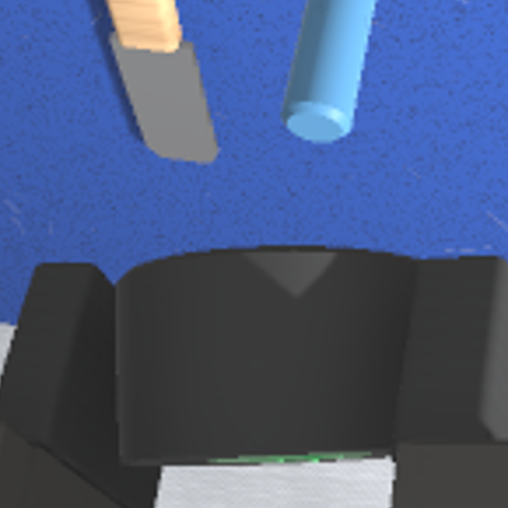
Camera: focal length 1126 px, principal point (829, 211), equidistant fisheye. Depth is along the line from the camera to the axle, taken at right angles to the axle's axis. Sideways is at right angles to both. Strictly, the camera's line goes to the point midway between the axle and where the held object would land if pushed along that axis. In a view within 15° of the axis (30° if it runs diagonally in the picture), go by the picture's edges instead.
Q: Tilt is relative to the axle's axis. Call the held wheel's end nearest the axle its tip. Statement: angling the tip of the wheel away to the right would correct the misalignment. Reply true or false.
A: true
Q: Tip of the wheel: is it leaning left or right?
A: Left.
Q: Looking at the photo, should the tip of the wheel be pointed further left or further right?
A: It should be pointed further right.
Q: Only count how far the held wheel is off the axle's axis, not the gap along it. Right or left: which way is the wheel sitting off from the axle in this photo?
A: left
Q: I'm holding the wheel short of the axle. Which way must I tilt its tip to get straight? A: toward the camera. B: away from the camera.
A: B
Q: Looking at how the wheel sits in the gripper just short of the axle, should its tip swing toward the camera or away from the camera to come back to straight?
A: Its tip should swing 9.2° away from the camera.
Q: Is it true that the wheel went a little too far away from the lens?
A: No
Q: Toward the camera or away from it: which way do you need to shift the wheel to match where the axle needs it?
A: Away
